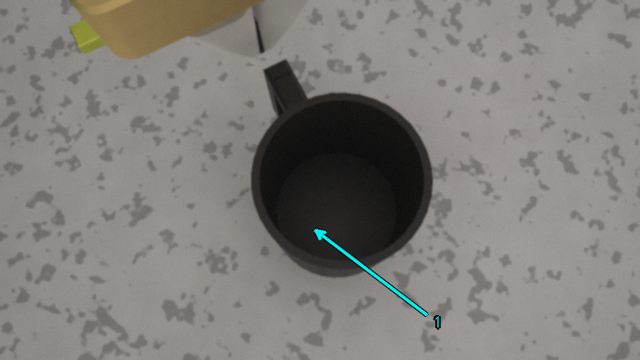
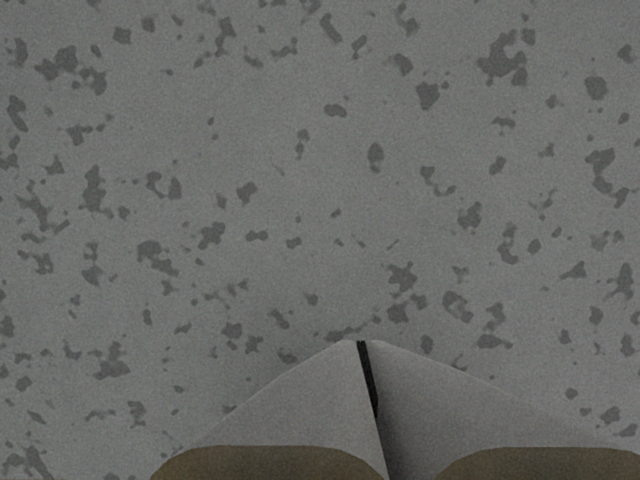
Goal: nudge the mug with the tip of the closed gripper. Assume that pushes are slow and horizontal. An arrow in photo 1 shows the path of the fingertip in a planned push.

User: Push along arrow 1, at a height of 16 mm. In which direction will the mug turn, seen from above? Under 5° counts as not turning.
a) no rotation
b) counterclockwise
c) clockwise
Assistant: c
